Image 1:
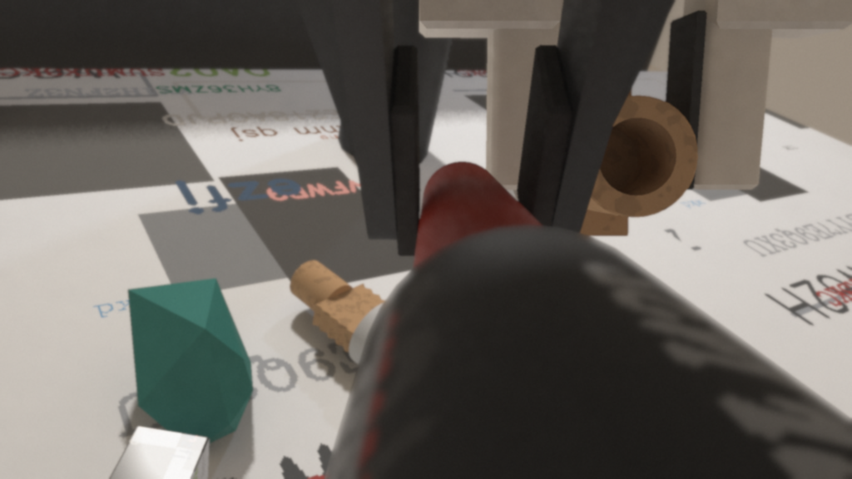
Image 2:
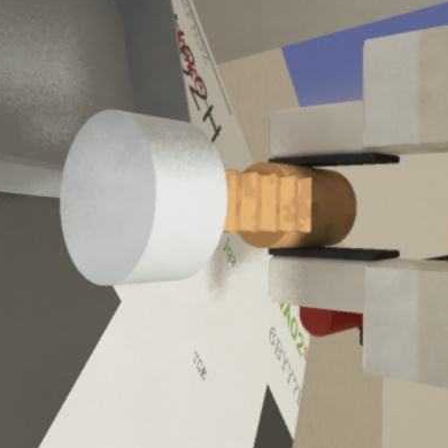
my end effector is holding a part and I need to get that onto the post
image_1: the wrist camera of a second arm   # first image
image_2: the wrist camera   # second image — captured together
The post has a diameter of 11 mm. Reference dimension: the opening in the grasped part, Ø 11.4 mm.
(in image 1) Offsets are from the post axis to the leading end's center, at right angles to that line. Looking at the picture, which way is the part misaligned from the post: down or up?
Up

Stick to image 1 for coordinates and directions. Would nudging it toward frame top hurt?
Yes

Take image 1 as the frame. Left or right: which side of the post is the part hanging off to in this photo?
right

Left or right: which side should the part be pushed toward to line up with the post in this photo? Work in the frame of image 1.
left

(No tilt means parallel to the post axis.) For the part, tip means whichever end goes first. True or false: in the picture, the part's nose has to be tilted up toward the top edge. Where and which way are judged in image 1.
False

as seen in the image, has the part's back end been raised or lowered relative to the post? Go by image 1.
it's been lowered.
